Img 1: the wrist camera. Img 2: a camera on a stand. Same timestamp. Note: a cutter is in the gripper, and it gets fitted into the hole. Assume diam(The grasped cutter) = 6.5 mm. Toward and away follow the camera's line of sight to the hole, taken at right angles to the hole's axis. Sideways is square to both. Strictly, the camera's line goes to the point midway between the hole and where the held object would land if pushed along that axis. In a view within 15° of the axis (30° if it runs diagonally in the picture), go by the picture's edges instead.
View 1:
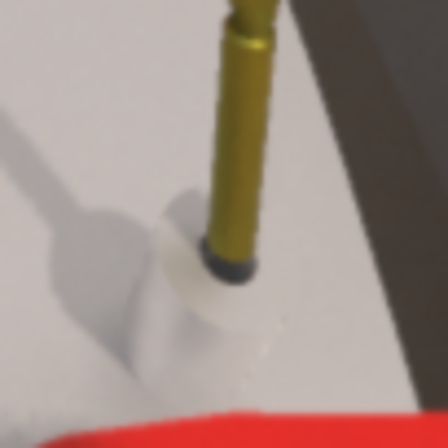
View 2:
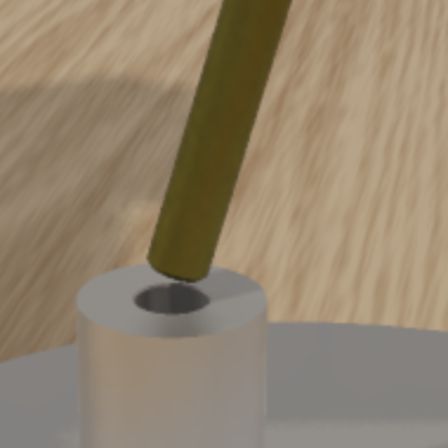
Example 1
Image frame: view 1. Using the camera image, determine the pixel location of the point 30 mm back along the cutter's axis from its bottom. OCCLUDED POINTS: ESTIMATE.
(245, 78)
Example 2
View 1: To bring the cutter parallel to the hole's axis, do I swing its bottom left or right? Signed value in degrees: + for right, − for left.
-13.5
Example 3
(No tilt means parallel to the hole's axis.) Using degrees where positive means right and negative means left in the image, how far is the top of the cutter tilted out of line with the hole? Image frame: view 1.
-13.5°
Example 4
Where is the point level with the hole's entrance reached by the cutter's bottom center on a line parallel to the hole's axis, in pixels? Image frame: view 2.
(175, 297)
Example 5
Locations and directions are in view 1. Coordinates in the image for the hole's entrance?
(228, 255)
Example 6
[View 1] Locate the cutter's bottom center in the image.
(231, 243)
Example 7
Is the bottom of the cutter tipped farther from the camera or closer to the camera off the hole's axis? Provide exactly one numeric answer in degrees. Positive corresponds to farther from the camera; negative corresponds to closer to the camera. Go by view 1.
-10.0
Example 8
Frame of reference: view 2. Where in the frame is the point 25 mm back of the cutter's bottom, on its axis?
(246, 37)
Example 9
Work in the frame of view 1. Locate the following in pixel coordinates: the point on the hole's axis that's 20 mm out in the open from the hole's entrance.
(262, 189)
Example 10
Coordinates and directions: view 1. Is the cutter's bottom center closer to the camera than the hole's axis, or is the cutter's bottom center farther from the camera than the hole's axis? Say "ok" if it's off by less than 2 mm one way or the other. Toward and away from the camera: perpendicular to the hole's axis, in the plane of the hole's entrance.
ok
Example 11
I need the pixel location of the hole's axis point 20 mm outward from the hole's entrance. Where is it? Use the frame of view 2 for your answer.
(171, 110)
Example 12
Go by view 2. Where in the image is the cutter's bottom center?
(175, 272)
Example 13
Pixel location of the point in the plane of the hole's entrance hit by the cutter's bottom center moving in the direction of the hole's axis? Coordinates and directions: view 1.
(226, 252)
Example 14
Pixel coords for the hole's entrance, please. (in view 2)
(171, 298)
